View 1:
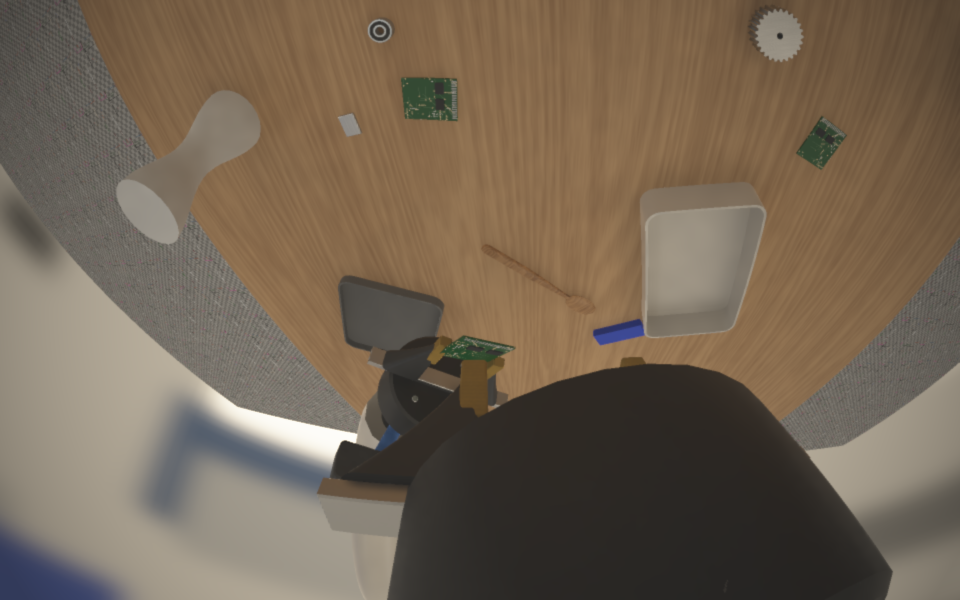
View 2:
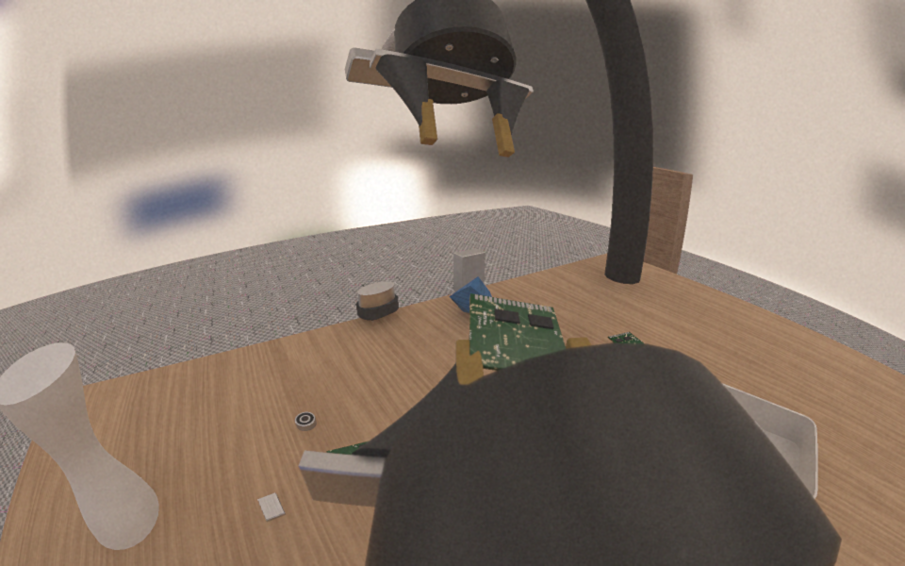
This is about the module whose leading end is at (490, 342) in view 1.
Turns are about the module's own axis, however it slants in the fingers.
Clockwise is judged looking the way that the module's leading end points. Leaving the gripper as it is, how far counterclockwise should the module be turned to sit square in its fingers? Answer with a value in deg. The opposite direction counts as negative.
+10

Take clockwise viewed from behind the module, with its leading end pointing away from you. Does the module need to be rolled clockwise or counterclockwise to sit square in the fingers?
Counterclockwise

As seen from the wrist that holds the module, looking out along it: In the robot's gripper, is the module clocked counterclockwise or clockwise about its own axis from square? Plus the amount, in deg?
Clockwise, 10°

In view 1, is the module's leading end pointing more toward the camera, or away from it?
Toward

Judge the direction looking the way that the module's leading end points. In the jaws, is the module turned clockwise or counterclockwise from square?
Clockwise
